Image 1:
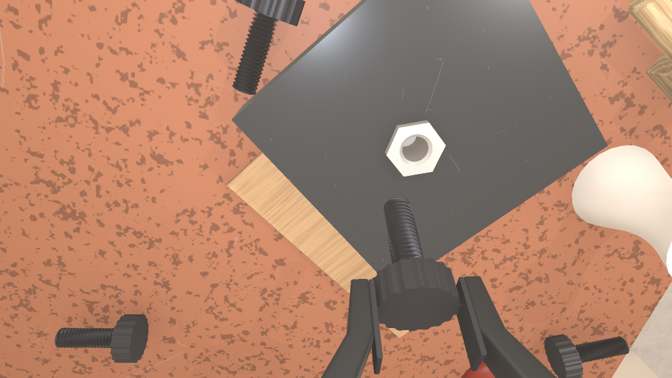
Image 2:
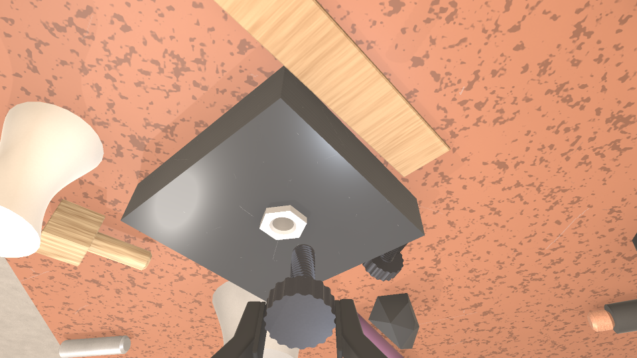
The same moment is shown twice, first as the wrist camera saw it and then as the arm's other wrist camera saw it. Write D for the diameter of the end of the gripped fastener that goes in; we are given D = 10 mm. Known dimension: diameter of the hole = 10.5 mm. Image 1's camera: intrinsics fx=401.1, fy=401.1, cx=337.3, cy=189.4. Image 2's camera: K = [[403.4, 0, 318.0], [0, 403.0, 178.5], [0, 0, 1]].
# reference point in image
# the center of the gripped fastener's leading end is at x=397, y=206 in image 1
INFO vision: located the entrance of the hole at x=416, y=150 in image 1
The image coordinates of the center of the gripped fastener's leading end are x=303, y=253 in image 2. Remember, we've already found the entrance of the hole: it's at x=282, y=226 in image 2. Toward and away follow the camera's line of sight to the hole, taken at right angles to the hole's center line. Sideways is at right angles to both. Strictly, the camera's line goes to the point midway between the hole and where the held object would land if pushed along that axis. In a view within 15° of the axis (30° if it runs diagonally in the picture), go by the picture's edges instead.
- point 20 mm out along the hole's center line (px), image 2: x=279, y=260
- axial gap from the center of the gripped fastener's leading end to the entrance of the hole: 25.0 mm
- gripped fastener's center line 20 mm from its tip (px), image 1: x=406, y=252
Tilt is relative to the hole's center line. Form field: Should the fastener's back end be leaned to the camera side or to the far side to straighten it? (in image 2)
The back end should be leaned 20° to the far side.
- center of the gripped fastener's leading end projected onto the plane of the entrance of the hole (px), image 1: x=385, y=179
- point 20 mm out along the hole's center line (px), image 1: x=429, y=168
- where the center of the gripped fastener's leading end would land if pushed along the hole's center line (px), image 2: x=305, y=209
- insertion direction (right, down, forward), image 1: [-0.05, -0.40, 0.91]
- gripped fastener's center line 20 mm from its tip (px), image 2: x=302, y=283
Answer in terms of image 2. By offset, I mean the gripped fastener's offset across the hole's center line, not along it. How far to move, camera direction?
13.2 mm away from the camera.
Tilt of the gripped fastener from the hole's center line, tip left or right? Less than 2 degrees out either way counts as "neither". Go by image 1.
right
